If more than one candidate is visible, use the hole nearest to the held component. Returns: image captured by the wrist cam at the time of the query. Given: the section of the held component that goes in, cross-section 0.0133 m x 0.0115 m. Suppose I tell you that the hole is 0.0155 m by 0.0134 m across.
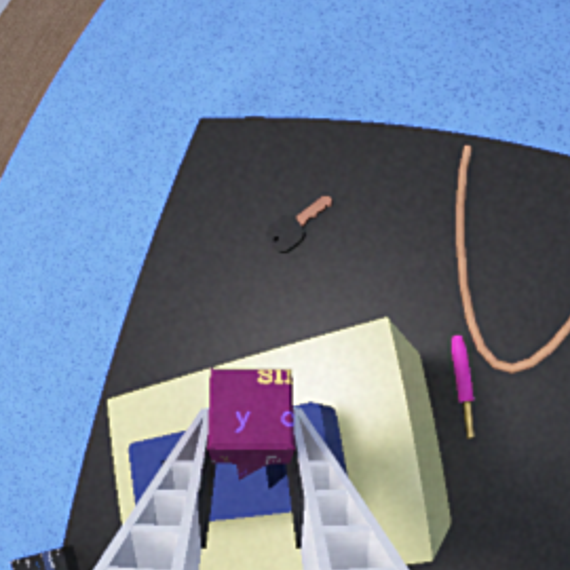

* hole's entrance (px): x=277, y=466
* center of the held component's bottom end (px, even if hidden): x=251, y=460
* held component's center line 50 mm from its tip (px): x=251, y=411
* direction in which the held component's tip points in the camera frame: [0.00, 0.35, 0.94]
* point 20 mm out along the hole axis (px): x=248, y=469
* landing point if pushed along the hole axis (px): x=271, y=459
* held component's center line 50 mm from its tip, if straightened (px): x=146, y=466
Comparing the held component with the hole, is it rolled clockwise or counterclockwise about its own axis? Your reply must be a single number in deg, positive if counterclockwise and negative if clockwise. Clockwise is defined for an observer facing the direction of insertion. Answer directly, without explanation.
-6.4
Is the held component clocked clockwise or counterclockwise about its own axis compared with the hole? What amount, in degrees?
clockwise, 6.4°
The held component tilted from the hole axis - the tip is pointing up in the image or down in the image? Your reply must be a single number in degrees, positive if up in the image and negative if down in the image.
-11.5
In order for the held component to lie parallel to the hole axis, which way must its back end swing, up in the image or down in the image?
down
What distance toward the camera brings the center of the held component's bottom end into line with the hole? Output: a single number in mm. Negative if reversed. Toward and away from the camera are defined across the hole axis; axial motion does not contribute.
+2.0
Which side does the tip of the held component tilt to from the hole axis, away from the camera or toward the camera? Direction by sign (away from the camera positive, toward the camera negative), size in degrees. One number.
+29.4
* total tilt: 31.4°
